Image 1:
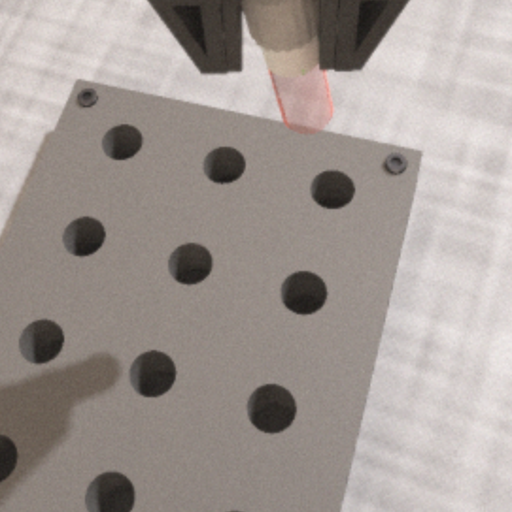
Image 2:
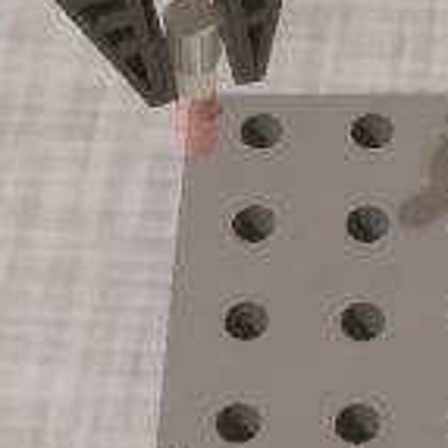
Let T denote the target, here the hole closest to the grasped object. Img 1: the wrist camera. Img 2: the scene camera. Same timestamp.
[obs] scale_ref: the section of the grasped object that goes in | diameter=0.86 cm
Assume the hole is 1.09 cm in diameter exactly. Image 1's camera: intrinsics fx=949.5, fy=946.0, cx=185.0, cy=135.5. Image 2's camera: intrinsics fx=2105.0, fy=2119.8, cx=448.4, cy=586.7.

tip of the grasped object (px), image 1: (308, 114)
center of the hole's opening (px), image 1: (303, 292)
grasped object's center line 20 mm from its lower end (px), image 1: (290, 45)
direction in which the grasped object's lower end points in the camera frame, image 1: [0.24, 0.50, 0.83]
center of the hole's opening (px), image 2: (246, 321)
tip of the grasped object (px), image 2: (197, 140)
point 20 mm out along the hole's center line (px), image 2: (236, 273)
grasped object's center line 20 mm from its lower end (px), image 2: (194, 74)
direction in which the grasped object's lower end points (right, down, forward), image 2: [-0.08, 0.46, 0.89]
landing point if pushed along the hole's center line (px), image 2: (240, 334)
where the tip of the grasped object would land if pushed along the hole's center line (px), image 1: (312, 279)
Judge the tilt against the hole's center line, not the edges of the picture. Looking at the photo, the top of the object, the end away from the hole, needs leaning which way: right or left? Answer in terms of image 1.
right
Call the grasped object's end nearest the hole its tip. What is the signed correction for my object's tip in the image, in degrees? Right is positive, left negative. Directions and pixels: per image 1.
-6°
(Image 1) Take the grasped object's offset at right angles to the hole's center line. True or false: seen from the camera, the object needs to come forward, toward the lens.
True
